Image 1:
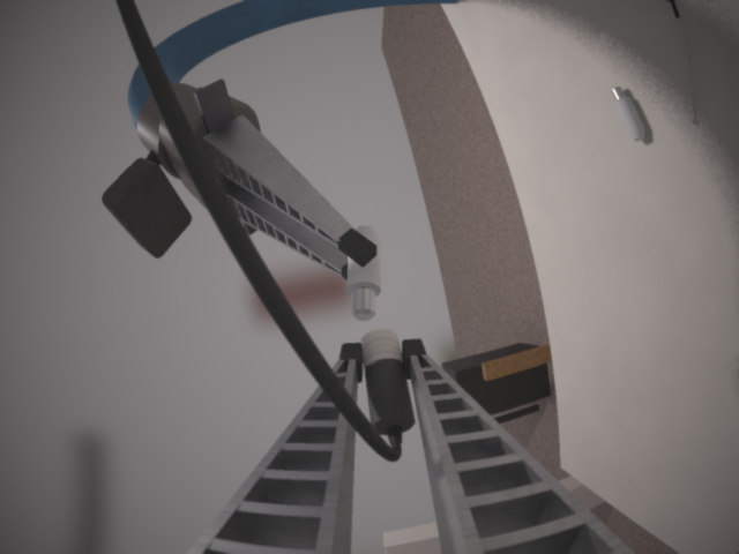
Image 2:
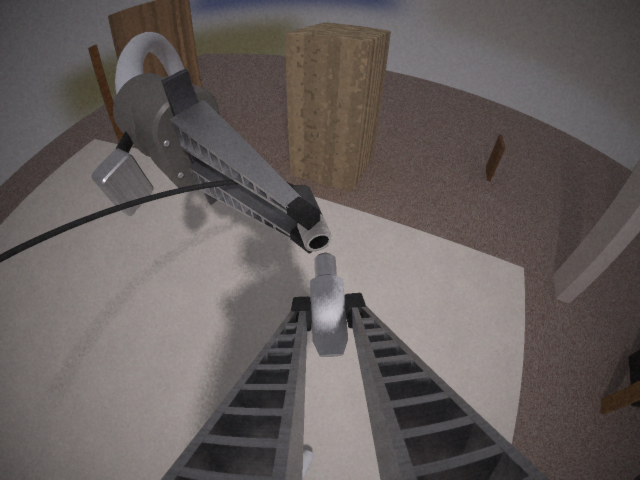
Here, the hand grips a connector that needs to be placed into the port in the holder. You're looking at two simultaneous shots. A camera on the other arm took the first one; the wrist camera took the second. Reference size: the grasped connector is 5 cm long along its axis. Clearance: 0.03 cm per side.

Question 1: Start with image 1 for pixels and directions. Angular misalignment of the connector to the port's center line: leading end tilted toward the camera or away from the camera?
away
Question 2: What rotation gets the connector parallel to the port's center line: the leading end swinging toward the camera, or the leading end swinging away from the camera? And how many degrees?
toward, 15.1 degrees
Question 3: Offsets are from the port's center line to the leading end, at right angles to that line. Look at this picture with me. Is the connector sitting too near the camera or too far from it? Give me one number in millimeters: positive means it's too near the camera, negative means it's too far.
+1 mm
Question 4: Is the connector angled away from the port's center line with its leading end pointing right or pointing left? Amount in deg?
left, 7.9 degrees
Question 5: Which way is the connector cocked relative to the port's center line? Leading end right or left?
left
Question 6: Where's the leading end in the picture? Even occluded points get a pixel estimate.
[363, 317]
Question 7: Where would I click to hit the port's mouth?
[379, 340]
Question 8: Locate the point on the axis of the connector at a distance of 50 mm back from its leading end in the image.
[364, 232]
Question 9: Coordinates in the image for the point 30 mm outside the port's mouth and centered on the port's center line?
[371, 292]
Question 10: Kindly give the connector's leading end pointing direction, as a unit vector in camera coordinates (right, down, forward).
[-0.01, 0.84, -0.53]
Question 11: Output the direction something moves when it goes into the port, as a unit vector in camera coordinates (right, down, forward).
[0.11, 0.67, -0.74]
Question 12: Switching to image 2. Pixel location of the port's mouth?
[318, 242]
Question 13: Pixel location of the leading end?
[324, 256]
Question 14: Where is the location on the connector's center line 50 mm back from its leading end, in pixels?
[331, 354]
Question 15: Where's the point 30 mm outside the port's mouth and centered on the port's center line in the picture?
[337, 287]
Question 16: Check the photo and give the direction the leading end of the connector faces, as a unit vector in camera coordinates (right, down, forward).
[-0.05, -0.87, 0.49]
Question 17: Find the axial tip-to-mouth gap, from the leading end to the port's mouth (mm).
13 mm
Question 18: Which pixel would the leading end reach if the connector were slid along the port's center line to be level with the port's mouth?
[316, 236]
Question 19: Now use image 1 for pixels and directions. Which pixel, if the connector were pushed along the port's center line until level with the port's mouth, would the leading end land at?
[366, 340]
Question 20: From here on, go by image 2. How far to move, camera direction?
6 mm away from the camera.
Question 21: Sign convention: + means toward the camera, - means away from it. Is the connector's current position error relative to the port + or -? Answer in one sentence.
The error is +.
